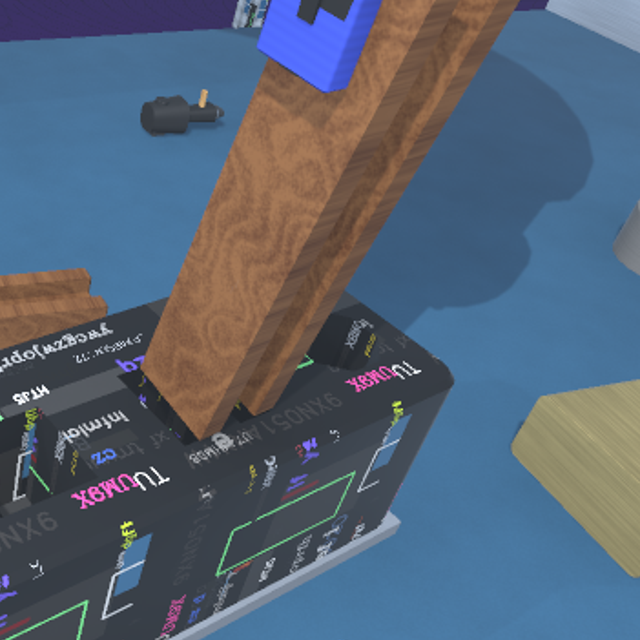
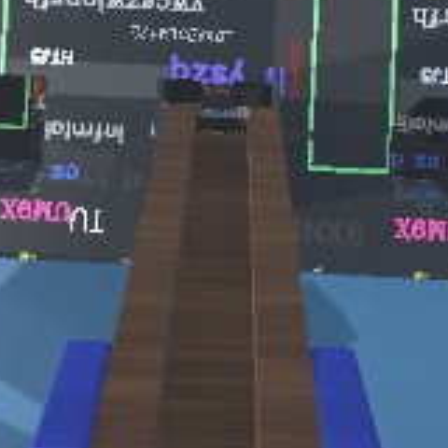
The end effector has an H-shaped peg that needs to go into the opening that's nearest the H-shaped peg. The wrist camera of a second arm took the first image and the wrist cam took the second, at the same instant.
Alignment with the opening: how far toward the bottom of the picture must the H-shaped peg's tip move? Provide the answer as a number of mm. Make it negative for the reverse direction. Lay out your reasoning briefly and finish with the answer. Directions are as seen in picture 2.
Leading end at [221, 156], opening at [215, 143]
Gap along the axis ≈ 2.1 mm
Pushed straight in, it lands at [221, 154]
Its miss has a component of 11.4 px toward the bottom of the picture
Scale that way ≈ 5.19 px/mm
Offset = 11.4 / 5.19 = 2.2 mm
=> -2.2
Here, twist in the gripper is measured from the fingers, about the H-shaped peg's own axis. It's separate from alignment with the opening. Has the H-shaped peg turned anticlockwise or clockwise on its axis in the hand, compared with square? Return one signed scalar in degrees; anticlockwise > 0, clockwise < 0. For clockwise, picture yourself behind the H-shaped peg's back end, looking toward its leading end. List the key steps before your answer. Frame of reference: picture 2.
Across its leading end, its midline runs from [171, 155] to [271, 158]
Square in the fingers, that would run from [171, 155] to [271, 158]
So it's rolled about 0°
=> 0
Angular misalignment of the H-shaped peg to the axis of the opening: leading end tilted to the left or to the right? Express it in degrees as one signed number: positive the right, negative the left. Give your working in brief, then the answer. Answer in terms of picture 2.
Leading end at [221, 156]
50 mm back along its center line: [215, 285]
If it were straight, that would be at [222, 226]
The difference has a component of 6.4 px to the left
At about 6.98 px/mm, that's 6.4 / 6.98 = 0.9 mm
Its back end leans asin(0.9 / 50) = 1° that way, so its leading end points to the right
=> +1
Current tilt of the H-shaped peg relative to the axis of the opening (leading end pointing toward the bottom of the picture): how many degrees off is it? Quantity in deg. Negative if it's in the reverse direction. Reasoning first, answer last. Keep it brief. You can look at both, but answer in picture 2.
Leading end at [221, 156]
50 mm back along its center line: [215, 285]
If it were straight, that would be at [222, 226]
The difference has a component of 60.2 px toward the bottom of the picture
At about 7.15 px/mm, that's 60.2 / 7.15 = 8.4 mm
Its back end leans asin(8.4 / 50) = 10° that way, so its leading end points toward the top of the picture
=> -10
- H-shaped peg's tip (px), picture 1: [204, 390]
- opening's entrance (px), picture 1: [192, 393]
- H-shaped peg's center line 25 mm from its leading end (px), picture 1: [244, 313]
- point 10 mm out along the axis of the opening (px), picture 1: [202, 359]
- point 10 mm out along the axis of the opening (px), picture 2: [215, 153]
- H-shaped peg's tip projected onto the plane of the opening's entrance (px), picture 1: [202, 397]
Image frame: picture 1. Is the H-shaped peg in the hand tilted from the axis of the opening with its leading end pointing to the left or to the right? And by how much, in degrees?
left, 7°
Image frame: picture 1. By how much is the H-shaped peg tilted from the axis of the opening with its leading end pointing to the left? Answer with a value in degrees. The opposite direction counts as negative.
+7
